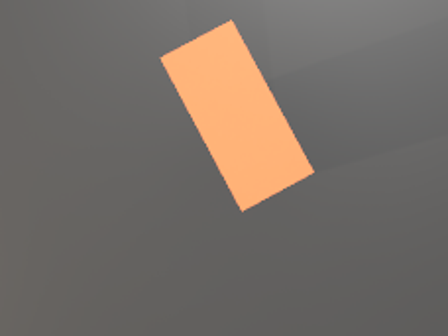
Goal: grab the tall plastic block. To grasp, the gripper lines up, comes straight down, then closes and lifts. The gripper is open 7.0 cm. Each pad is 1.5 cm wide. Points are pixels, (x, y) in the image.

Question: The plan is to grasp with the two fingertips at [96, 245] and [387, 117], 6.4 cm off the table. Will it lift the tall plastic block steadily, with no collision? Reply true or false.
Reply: true
